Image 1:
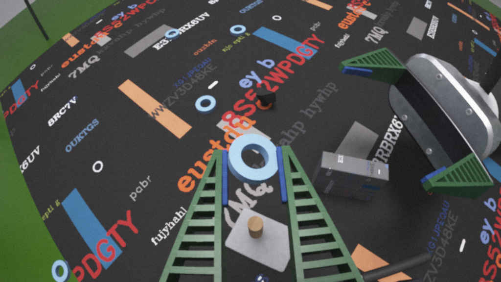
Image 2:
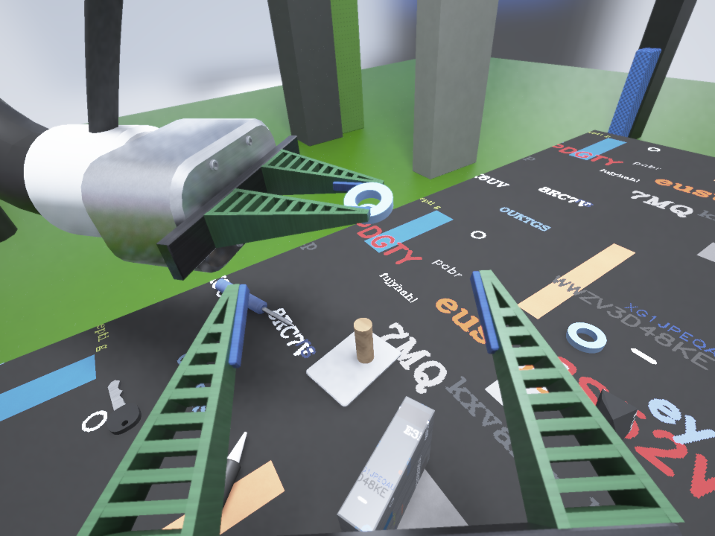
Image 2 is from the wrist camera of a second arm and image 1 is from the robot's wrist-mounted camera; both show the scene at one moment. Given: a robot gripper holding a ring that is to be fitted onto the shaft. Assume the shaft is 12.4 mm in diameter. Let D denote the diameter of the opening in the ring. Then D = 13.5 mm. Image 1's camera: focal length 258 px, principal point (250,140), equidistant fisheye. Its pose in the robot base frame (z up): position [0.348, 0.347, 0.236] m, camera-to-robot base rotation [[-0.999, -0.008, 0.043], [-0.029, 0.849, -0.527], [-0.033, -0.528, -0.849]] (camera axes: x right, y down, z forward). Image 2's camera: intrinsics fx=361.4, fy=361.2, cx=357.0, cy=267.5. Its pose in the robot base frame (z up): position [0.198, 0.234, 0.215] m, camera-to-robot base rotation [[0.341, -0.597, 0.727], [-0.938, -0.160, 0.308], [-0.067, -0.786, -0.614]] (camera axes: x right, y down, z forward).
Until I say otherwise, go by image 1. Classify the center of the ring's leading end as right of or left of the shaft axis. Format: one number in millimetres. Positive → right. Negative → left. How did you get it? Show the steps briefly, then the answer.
Leading end at (252,161), shaft at (255,223)
Gap along the axis ≈ 89.0 mm
Pushed straight on, it lands at (255,212)
Its miss has a component of 0.2 px left
Scale that way ≈ 1.27 px/mm
Offset = 0.2 / 1.27 = 0.2 mm
Answer: -0.2

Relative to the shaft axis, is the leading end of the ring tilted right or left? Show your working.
Leading end at (252,161)
10 mm back along its center line: (257,151)
If it were straight, that would be at (251,151)
The difference has a component of 6.0 px right
At about 2.23 px/mm, that's 6.0 / 2.23 = 2.7 mm
Its tail end leans asin(2.7 / 10) = 16° that way, so its leading end points left
Answer: Left

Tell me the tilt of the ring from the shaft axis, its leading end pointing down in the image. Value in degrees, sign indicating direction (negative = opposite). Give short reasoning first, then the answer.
Leading end at (252,161)
10 mm back along its center line: (257,151)
If it were straight, that would be at (251,151)
The difference has a component of 0.1 px up in the image
At about 1.94 px/mm, that's 0.1 / 1.94 = 0.1 mm
Its tail end leans asin(0.1 / 10) = 1° that way, so its leading end points down in the image
Answer: 1

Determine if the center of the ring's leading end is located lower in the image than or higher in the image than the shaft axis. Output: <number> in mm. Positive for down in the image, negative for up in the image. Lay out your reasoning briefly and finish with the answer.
Leading end at (252,161), shaft at (255,223)
Gap along the axis ≈ 89.0 mm
Pushed straight on, it lands at (255,212)
Its miss has a component of 10.8 px up in the image
Scale that way ≈ 1.21 px/mm
Offset = 10.8 / 1.21 = 8.9 mm
Answer: -8.9
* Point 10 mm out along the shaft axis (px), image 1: (255,220)
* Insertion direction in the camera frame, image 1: [0.03, 0.53, 0.85]
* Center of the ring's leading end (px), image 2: (369,207)
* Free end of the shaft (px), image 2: (362,324)
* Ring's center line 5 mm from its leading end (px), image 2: (368,199)
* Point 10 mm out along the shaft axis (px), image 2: (361,313)
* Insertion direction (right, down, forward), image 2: [0.07, 0.79, 0.61]
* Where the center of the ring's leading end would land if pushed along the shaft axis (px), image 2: (375,326)
